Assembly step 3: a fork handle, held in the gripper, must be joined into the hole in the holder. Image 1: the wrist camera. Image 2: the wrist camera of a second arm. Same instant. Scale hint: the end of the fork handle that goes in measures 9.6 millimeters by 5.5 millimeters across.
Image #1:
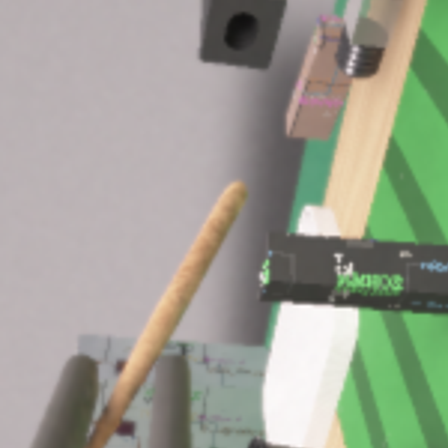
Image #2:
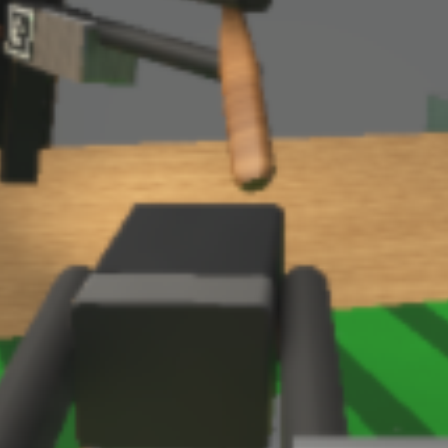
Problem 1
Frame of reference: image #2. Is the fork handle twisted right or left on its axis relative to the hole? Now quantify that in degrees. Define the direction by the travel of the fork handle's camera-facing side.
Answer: Left, 16.6 deg
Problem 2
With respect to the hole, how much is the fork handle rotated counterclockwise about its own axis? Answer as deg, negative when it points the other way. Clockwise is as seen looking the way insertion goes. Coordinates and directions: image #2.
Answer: -16.6
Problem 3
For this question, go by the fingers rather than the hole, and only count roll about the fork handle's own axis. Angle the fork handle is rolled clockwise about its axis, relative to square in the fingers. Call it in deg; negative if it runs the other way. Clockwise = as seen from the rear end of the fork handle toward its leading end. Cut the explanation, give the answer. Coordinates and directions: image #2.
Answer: +26.9
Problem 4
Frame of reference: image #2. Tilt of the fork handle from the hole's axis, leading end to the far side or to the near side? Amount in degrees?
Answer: Far side, 17.5 deg
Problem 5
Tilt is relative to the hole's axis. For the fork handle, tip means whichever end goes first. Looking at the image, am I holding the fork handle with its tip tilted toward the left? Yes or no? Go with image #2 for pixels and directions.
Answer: No
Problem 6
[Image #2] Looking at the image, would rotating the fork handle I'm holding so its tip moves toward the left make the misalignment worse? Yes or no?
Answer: No
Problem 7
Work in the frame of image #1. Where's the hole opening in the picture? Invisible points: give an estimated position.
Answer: (241, 32)
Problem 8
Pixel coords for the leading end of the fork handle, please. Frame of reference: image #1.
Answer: (238, 189)
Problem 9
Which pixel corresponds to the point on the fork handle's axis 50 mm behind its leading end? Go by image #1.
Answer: (162, 325)
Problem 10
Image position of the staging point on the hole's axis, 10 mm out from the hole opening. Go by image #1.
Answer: (241, 56)
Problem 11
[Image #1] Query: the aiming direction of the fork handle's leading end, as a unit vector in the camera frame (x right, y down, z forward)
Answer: [0.37, -0.69, 0.62]
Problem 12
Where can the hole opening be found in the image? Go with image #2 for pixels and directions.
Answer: (209, 263)
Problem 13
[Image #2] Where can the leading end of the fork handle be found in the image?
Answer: (255, 185)
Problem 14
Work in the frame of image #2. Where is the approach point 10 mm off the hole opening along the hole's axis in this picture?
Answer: (215, 245)
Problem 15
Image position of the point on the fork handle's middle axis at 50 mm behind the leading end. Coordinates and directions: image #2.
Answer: (239, 69)
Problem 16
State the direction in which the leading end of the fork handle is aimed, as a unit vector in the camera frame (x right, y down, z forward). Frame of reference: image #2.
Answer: [0.09, 0.61, -0.79]
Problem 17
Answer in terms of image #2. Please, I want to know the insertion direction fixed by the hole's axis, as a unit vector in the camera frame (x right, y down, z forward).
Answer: [-0.05, 0.30, -0.95]
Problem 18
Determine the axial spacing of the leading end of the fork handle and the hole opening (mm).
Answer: 54 mm
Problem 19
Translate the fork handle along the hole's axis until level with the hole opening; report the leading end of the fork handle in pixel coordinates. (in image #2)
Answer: (233, 266)
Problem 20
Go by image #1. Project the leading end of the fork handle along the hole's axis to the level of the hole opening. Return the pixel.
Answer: (240, 43)
